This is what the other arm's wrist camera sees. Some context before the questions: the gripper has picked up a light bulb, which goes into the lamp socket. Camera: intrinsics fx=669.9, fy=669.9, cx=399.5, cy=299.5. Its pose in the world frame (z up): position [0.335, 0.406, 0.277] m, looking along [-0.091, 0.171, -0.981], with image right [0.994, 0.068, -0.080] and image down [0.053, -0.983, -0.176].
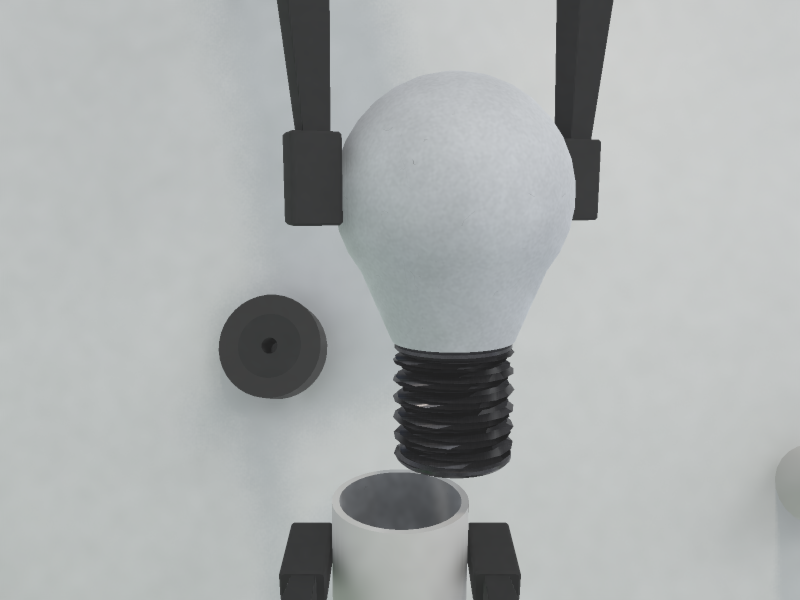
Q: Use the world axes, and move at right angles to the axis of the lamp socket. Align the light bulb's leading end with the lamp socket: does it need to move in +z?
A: no
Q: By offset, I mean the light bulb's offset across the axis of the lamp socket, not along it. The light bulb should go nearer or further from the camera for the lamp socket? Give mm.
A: Further, 3.0 mm.
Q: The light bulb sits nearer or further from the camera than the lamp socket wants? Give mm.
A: Nearer, 3.0 mm.
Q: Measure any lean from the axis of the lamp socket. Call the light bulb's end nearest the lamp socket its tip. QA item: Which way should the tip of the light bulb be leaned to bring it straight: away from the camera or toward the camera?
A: The tip should be leaned 2° away from the camera.
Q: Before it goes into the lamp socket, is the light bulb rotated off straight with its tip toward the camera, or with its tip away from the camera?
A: It's rotated with its tip toward the camera.
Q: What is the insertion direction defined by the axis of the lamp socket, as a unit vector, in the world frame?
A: [0.03, -0.94, -0.35]
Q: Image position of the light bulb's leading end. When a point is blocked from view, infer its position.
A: (453, 456)
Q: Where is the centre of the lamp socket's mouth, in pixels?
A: (400, 498)
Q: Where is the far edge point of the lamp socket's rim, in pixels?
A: (402, 472)
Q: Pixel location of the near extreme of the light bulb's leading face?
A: (454, 478)
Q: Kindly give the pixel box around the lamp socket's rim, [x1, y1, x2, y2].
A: [339, 472, 461, 529]
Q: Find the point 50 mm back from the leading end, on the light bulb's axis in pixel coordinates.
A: (452, 225)
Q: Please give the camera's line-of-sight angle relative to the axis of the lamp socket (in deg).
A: 63°
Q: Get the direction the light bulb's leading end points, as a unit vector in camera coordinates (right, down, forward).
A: [0.01, 0.99, 0.14]
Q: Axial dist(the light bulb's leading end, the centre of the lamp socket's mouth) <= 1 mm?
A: no
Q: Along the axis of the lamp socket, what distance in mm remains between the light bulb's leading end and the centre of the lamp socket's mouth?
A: 11.7 mm
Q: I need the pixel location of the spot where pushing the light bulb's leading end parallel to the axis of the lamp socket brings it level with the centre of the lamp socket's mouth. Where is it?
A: (451, 506)
